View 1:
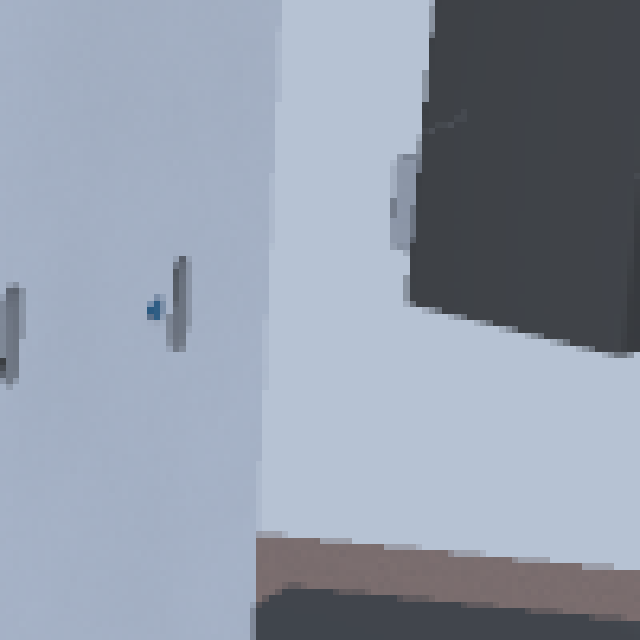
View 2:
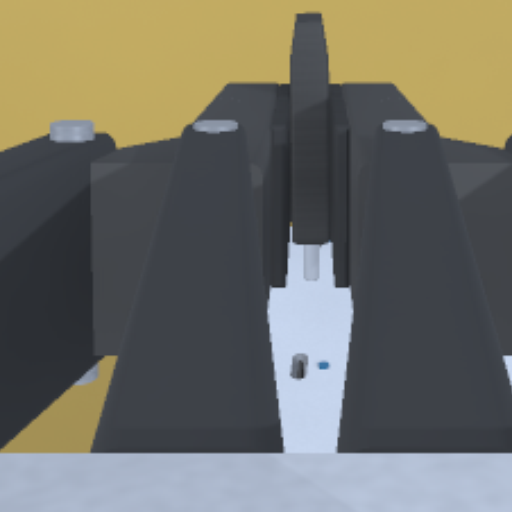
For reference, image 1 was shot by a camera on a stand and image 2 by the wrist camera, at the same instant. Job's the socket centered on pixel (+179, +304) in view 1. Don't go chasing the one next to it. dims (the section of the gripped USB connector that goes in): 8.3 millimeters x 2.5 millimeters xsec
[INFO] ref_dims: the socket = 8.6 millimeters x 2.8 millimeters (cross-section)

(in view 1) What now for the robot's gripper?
Swing the gripped USB connector's tail end 3° up in the image, pivoting on its leading end. Roll it 3° clockwise, as seen from its tail end. Shift the gripped USB connector 10.9 mm down in the image and 4.6 mm farther from the camera. Then guide it straight in.
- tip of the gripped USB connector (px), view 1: x=397, y=201
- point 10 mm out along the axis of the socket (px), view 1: x=279, y=316
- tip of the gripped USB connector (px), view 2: x=311, y=271
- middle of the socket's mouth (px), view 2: x=299, y=365
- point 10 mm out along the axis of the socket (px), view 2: x=299, y=312
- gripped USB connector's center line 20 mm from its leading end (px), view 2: x=310, y=147
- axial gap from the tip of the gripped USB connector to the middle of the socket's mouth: 22.7 mm
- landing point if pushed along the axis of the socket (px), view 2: x=312, y=403
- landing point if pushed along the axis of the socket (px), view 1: x=167, y=175
